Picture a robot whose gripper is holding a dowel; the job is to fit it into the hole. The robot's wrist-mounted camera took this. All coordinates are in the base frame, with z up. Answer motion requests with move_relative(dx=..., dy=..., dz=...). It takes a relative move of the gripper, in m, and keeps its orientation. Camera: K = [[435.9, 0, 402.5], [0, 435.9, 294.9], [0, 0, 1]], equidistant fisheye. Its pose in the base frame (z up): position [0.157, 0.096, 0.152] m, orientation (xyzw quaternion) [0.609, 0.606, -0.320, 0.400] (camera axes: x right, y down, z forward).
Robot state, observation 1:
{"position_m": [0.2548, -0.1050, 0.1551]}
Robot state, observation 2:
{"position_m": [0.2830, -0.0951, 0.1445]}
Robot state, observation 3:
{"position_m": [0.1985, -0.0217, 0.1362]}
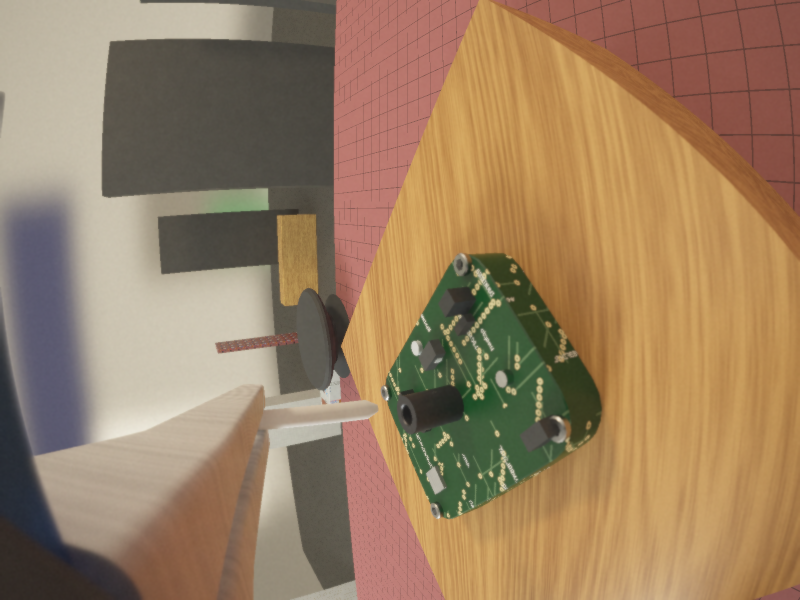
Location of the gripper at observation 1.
[0.2548, -0.1050, 0.1551]

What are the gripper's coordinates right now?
[0.1985, -0.0217, 0.1362]

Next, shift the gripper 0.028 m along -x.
move_relative(dx=-0.0280, dy=0.0000, dz=0.0000)

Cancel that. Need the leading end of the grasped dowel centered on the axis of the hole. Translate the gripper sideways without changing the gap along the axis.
move_relative(dx=0.0026, dy=0.0042, dz=0.0000)
